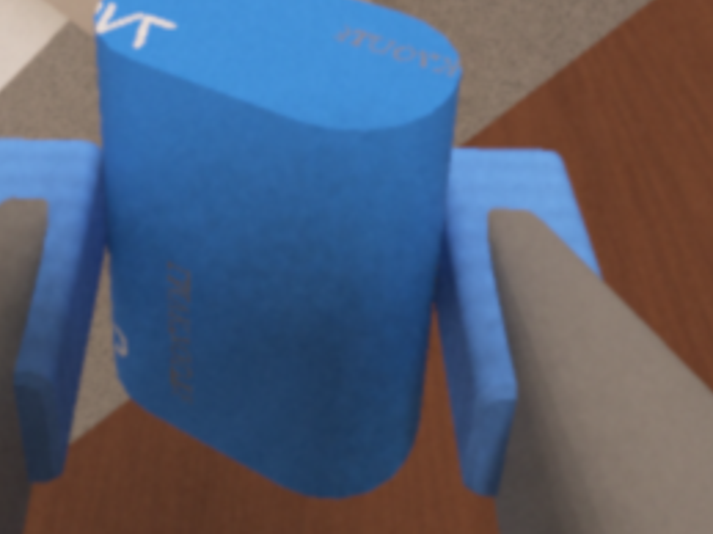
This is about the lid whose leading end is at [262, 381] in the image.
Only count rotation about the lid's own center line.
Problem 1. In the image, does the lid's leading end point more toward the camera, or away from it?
Away
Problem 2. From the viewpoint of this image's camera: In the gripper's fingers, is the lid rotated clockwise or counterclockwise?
Clockwise
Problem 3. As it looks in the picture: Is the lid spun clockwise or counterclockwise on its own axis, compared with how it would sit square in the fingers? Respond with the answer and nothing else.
Clockwise
